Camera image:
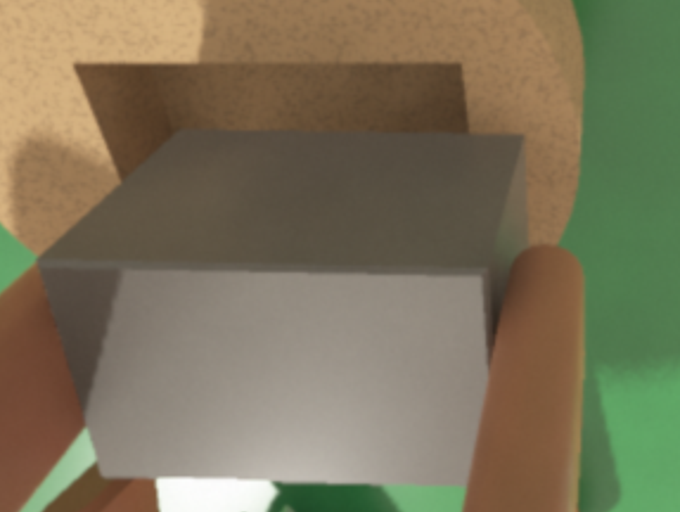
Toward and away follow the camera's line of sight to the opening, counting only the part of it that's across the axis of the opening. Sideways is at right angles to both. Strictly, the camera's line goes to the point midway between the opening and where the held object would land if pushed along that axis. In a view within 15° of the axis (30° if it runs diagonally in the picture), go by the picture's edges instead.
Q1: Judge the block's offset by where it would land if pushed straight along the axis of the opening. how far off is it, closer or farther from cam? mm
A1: farther, 2.4 mm
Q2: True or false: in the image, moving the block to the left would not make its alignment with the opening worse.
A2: True
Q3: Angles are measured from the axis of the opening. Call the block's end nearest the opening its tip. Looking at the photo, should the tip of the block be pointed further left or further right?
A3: It should be pointed further left.
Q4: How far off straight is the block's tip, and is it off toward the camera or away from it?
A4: 9°, away from the camera
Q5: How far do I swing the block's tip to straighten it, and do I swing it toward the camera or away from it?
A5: 9°, toward the camera
